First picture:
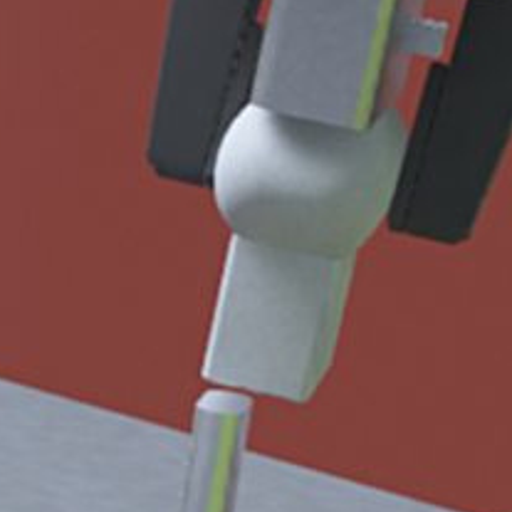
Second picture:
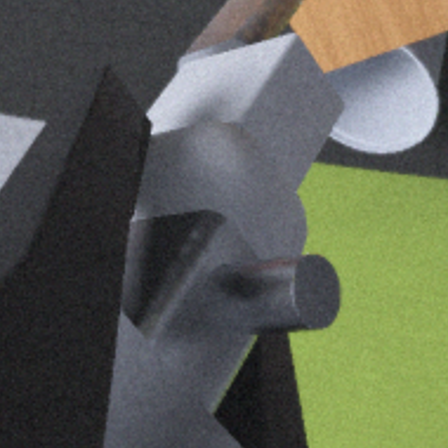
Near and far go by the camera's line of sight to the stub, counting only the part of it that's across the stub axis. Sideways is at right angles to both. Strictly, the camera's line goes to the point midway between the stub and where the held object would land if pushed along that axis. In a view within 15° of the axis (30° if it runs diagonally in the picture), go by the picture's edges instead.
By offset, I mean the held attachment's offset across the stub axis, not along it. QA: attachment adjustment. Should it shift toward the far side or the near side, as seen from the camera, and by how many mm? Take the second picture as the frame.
Far side, 4.3 mm

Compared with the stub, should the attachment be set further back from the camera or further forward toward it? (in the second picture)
Further back

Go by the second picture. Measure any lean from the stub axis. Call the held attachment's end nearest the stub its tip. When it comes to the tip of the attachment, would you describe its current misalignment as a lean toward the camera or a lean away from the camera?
Toward

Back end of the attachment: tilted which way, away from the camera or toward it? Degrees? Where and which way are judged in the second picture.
Away from the camera, 5.3°

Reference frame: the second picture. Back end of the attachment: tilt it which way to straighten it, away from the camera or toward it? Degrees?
Toward the camera, 5.3°

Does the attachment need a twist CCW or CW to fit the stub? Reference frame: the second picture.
It needs a 2.0° twist CCW.

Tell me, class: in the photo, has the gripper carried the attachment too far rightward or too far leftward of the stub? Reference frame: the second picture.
It has carried it too far rightward.
